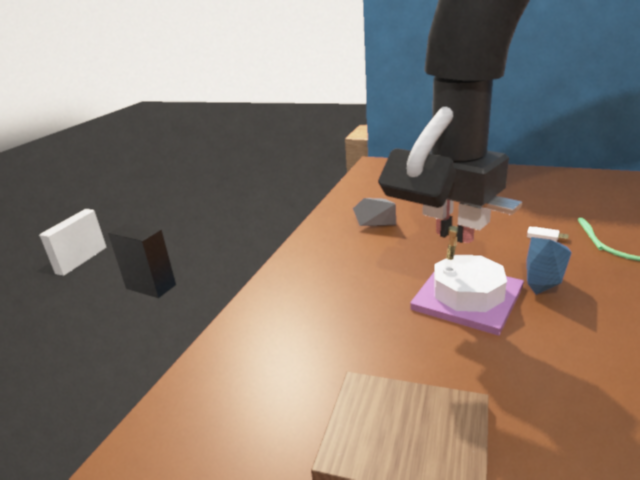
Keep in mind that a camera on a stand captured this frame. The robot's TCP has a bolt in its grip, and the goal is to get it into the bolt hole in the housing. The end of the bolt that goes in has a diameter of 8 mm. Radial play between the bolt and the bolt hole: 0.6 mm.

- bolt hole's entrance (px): [449, 268]
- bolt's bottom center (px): [450, 258]
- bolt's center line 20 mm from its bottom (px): [452, 242]
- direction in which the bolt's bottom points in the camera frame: [-0.01, 0.87, 0.50]
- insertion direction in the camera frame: [0.08, 0.88, 0.48]
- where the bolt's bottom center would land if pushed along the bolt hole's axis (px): [449, 268]

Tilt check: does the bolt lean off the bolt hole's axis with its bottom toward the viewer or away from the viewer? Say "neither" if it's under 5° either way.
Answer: neither

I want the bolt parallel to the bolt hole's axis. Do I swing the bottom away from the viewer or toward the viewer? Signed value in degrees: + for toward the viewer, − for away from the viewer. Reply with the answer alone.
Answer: 0

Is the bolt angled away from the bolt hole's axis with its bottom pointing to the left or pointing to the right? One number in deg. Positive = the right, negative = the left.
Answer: -5
